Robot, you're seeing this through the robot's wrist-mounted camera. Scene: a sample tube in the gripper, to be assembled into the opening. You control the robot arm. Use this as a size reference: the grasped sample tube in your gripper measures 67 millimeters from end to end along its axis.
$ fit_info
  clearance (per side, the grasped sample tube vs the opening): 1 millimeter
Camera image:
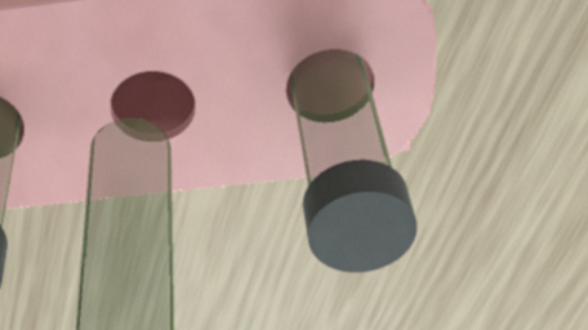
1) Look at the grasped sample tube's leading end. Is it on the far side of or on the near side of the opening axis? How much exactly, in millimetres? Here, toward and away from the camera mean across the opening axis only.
Near side, 4 mm
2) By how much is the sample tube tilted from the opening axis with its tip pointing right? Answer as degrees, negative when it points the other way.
0
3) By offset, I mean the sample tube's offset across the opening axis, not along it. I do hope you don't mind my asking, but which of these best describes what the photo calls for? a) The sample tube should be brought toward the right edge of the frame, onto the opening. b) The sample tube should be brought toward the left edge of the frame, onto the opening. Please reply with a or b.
a
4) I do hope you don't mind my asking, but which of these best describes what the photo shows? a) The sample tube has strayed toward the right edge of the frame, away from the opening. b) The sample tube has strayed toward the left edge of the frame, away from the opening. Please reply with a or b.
b
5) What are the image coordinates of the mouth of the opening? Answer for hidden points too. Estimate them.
[152, 107]
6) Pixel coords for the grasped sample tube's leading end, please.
[130, 148]
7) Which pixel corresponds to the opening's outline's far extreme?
[151, 142]
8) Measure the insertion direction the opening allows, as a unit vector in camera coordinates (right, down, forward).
[0.03, -0.66, 0.75]
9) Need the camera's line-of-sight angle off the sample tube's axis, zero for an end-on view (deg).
37 deg
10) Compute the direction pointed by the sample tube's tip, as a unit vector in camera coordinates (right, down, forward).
[0.03, -0.66, 0.75]
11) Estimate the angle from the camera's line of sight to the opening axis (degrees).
35 deg
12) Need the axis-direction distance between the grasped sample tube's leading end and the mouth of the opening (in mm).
18 mm
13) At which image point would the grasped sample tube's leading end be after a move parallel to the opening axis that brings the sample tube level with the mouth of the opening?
[132, 85]
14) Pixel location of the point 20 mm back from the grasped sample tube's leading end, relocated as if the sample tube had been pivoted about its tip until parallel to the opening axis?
[128, 231]
